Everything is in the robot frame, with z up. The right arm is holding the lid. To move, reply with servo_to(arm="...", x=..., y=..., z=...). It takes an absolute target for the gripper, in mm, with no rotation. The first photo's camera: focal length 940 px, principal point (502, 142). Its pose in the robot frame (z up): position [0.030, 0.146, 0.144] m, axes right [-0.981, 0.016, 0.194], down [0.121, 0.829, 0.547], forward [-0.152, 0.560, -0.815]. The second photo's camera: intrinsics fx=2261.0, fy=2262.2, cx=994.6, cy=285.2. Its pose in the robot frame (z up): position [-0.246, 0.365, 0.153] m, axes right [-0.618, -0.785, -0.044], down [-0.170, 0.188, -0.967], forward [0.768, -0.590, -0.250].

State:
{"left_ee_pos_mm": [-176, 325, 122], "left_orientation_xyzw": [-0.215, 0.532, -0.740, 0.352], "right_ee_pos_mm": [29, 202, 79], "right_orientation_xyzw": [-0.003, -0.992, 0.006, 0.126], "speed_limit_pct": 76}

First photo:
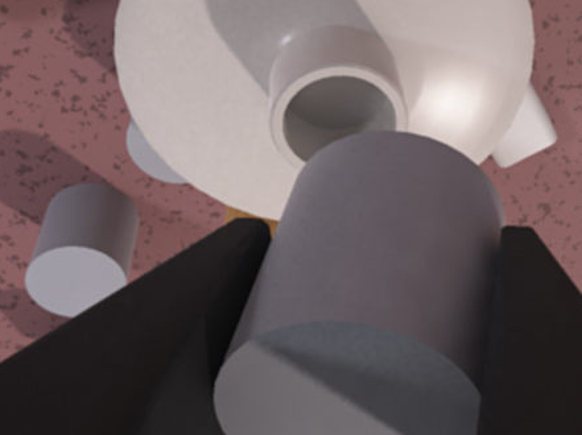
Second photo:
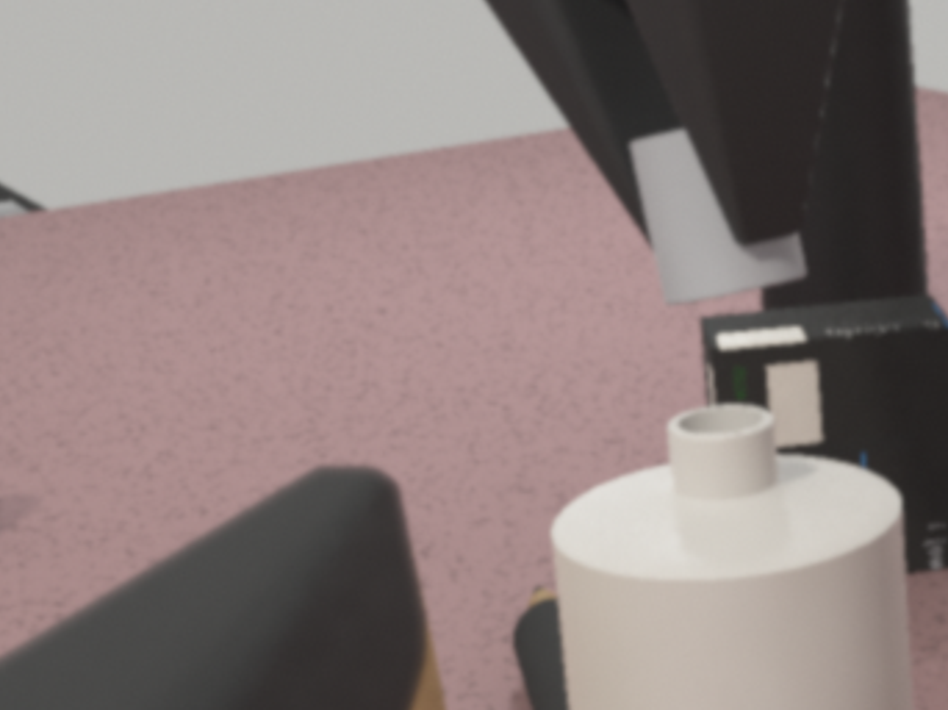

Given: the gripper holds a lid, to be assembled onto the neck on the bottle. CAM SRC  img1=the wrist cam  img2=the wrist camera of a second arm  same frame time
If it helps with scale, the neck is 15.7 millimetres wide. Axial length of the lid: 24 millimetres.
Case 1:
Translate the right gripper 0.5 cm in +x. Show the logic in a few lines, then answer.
Now at [29, 202, 79]
Move by [5, 0, 0]
x: 29 + 5 = 34
y: 202 + 0 = 202
z: 79 + 0 = 79
So: servo_to(arm="right", x=34, y=202, z=79)
